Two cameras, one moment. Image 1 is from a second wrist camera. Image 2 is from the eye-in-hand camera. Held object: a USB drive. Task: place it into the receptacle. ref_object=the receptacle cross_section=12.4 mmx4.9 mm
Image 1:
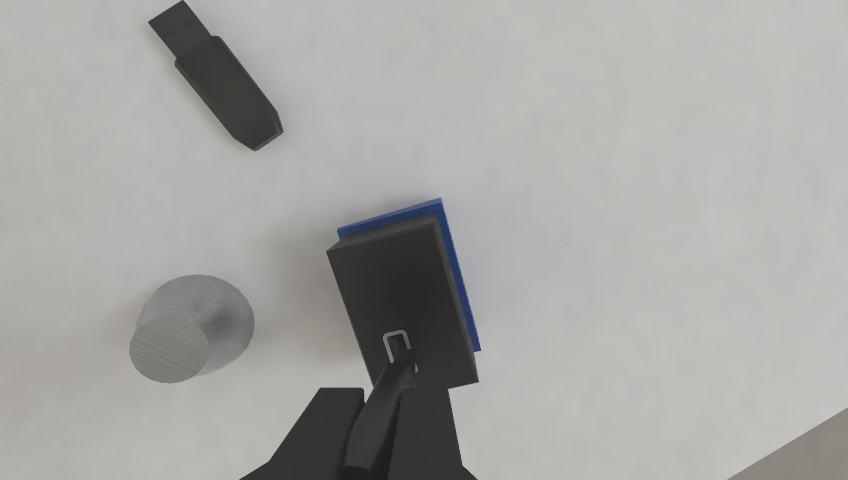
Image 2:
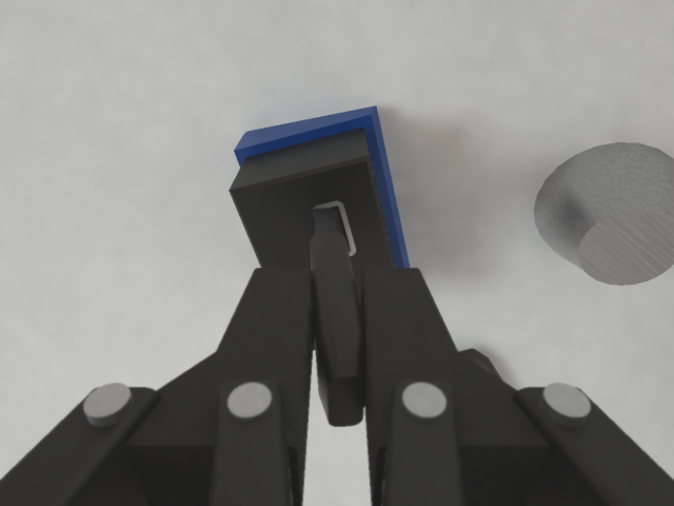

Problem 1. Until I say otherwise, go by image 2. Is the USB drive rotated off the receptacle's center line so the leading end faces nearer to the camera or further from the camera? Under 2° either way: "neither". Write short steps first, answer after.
If it were straight, the USB drive would be seen about 29° from end-on
It's seen about 34° from end-on
Its back end leans 34 - 29 = 5° further from the camera, so its leading end points nearer to the camera
Answer: nearer
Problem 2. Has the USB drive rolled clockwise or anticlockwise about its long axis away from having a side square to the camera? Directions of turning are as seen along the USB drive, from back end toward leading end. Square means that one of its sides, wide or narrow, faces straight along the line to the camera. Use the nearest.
clockwise
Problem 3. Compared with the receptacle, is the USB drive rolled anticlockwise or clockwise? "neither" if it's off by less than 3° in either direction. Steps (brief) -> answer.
Across its leading end, its midline runs from [313, 231] to [333, 230]
Matched to the receptacle, that would run from [313, 233] to [333, 228]
So it's rolled about 15° clockwise
Answer: clockwise
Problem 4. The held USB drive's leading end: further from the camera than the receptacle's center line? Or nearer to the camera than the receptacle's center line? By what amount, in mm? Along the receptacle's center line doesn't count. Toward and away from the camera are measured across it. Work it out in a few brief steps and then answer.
Image 2: leading end at [323, 231], receptacle at [334, 231]
Image 1: leading end at [407, 368], receptacle at [400, 353]
Let g be the gap along the axis, d the offset away from image 2's camera, and s the offset to the right in image 2
s ≈ -2.6 mm
In image 2 it looks 0.0 mm out along the axis: 0.48 g + 0.88 d + 0.02 s = 0.0
In image 1 it looks 3.5 mm out along the axis: 0.51 g - 0.84 d + 0.16 s = 3.5
Solving: g = 4.1 mm, d = -2.2 mm
Answer: nearer, 2.2 mm
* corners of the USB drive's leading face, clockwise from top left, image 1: [399, 348], [415, 348], [415, 388], [400, 387]
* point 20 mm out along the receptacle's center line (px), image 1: [390, 397]
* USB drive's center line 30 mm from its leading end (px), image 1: [379, 441]
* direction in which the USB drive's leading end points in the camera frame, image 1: [0.13, -0.14, 0.98]
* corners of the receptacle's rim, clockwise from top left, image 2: [317, 210], [338, 205], [351, 251], [331, 256]
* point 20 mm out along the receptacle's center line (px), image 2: [334, 282]
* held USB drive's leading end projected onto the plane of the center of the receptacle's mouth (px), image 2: [323, 222]
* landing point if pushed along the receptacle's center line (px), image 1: [409, 360]
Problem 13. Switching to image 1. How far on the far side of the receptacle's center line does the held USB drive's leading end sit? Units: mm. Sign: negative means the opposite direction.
1.7
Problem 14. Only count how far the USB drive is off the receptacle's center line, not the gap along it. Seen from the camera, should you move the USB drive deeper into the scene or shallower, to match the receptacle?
Shallower
